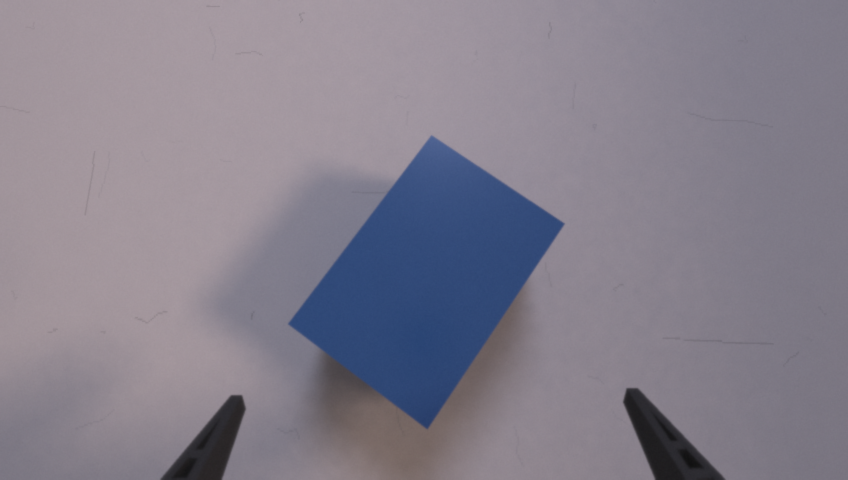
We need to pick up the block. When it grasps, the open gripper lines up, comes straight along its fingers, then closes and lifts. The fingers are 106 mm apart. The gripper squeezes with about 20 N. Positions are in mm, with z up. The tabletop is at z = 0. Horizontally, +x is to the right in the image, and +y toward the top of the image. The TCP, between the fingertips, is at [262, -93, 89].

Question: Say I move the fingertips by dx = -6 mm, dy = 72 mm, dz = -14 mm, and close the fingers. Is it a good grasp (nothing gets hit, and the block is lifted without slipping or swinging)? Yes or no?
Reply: No
